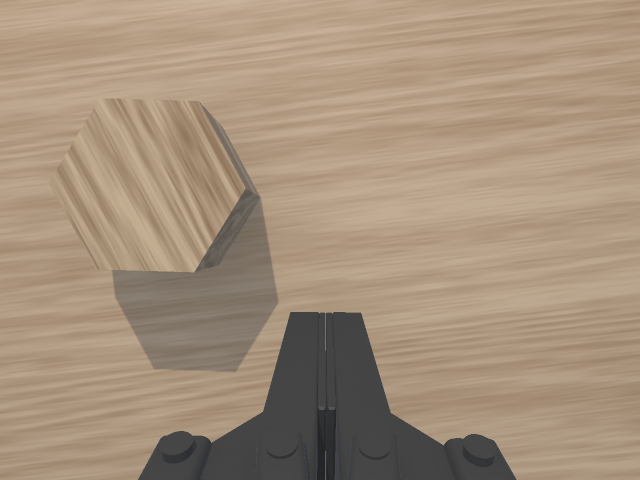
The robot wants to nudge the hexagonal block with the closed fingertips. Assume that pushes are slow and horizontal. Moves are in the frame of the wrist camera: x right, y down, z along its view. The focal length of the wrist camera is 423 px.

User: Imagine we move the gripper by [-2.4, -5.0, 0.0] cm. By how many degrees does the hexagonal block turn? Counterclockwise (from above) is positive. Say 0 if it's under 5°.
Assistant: 32

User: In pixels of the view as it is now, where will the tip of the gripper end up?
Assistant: [230, 153]
